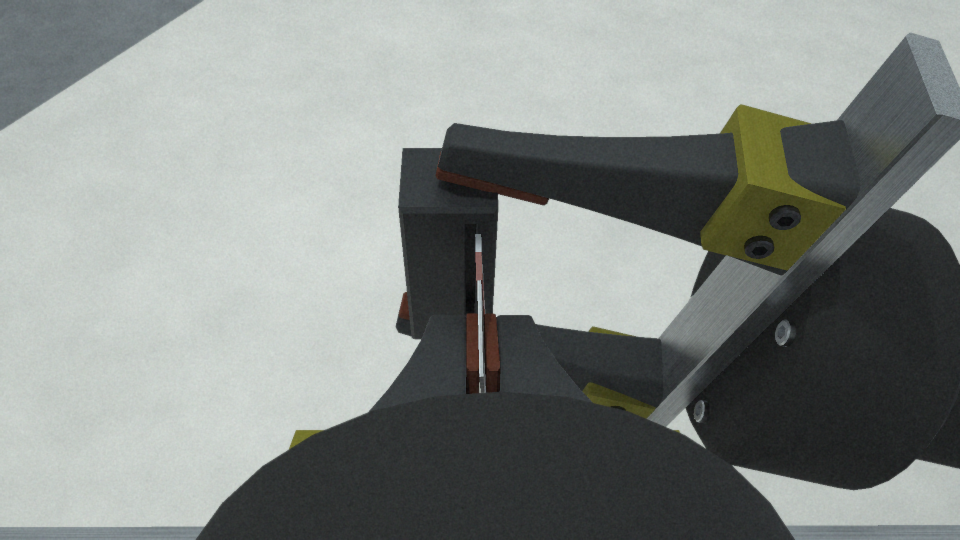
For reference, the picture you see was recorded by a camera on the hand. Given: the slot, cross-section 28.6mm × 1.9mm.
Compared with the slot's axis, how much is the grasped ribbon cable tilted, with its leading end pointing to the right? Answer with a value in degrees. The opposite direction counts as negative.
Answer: 0
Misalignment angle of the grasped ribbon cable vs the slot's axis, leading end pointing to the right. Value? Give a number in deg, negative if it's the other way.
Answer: 0
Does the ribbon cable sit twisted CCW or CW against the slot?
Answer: It sits twisted 3° CCW.
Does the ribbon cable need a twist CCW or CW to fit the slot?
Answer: It needs a 3° twist CW.
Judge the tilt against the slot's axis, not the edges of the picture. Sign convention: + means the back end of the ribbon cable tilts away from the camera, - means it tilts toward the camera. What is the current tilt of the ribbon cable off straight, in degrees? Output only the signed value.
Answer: +3
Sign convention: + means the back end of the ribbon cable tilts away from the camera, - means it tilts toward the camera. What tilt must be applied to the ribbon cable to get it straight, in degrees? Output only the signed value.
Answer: -3
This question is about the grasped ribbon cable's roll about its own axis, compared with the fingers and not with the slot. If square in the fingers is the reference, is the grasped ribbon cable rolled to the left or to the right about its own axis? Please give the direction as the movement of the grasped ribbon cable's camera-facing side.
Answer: left
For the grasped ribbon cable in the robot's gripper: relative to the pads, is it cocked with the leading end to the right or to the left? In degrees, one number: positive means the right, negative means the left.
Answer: -1
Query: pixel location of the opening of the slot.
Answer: [470, 273]
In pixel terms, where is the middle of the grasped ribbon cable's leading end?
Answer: [480, 277]
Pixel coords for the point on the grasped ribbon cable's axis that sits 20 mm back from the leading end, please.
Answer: [482, 369]
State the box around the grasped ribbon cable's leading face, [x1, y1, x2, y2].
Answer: [475, 234, 485, 313]
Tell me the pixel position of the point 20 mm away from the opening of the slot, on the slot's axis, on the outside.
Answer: [471, 361]
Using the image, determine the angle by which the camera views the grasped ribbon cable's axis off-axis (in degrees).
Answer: 56°
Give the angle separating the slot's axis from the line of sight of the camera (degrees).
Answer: 52°
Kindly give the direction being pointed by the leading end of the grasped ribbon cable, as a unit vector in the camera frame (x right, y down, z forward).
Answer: [-0.02, -0.82, 0.57]
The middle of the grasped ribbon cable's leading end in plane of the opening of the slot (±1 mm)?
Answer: yes
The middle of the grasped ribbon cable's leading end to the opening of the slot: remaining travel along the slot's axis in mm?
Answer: 0.9 mm
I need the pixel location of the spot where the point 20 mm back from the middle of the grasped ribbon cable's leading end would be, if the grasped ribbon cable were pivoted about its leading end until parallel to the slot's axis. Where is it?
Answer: [482, 366]
